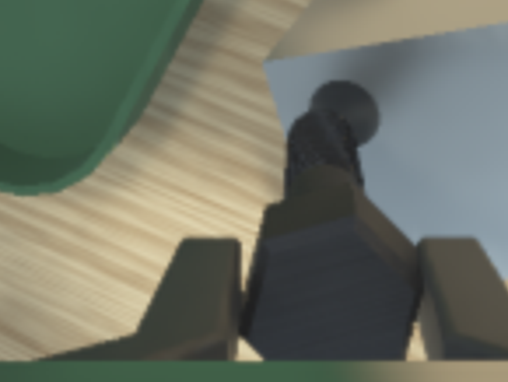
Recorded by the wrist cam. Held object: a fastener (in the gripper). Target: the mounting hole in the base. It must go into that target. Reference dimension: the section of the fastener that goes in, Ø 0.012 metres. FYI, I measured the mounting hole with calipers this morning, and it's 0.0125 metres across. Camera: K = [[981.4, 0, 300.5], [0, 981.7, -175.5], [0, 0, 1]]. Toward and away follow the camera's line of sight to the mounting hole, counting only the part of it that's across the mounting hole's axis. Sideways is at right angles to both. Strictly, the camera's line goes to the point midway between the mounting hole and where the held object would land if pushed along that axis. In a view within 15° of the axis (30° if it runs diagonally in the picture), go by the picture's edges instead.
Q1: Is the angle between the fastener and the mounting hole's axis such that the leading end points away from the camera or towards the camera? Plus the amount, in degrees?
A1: Away, 19°
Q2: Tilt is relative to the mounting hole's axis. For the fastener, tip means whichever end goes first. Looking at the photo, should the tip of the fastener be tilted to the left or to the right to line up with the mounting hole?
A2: To the right.
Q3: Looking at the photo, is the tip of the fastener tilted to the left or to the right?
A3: To the left.
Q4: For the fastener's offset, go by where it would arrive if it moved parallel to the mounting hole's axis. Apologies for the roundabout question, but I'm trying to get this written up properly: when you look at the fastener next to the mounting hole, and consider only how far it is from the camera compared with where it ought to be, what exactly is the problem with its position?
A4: It's too far from the camera
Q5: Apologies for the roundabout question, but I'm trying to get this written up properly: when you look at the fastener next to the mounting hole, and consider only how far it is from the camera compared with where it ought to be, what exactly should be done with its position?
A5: Move it closer to the camera
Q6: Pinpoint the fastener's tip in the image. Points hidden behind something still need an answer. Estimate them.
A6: (321, 142)
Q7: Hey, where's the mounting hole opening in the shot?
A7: (344, 114)
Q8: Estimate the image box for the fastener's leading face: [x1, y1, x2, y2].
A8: [287, 108, 355, 176]
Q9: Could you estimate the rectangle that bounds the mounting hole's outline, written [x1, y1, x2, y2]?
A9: [309, 79, 379, 148]
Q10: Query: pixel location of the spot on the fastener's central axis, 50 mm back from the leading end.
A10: (329, 281)
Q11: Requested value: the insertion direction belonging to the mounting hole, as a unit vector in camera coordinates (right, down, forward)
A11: [0.30, -0.20, 0.93]
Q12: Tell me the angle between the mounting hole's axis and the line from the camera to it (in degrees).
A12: 32°
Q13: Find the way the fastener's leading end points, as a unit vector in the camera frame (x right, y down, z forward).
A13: [0.00, 0.00, 1.00]
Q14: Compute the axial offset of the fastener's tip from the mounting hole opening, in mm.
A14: 3.7 mm
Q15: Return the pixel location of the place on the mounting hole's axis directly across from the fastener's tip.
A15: (338, 124)
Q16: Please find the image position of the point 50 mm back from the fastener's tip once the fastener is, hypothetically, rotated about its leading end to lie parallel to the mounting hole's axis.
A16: (204, 350)
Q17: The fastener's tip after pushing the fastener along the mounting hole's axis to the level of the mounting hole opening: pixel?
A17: (327, 131)
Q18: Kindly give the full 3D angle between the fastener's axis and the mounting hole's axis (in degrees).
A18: 21°
